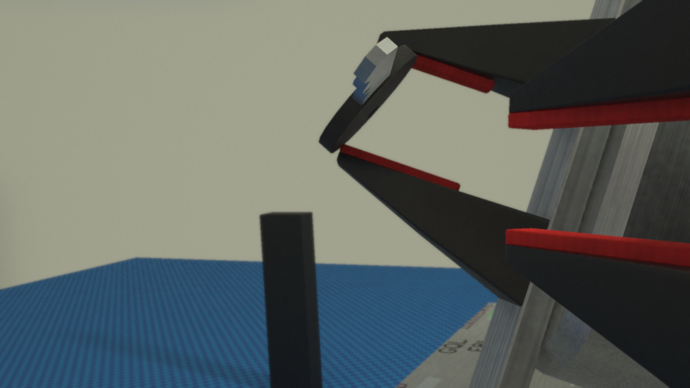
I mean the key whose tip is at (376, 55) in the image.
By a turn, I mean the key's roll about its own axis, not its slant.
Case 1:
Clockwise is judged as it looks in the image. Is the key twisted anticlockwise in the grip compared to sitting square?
no
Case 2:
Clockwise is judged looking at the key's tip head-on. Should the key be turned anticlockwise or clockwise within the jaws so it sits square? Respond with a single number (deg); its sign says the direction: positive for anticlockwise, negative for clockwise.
23
